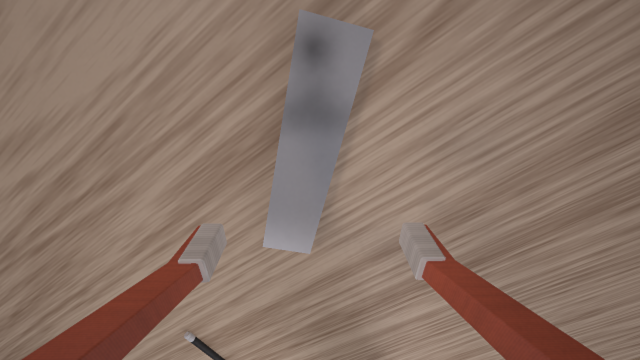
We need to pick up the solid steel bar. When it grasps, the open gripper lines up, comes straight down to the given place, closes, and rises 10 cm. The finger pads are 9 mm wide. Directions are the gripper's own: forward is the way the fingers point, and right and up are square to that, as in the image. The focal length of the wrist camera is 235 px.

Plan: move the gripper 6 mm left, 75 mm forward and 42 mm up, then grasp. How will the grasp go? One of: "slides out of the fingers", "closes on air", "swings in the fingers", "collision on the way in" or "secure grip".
swings in the fingers
